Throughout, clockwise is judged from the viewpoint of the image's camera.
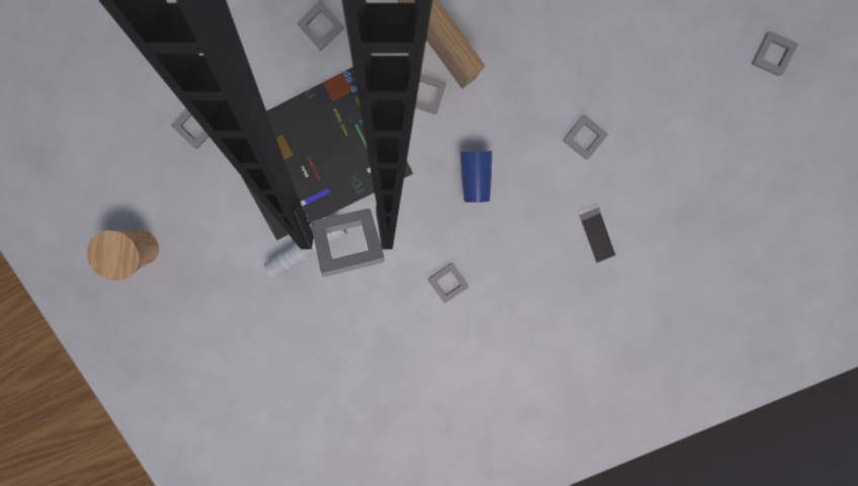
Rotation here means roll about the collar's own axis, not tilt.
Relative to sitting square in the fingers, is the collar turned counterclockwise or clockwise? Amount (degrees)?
17° counterclockwise
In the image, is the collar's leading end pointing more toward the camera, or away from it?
away
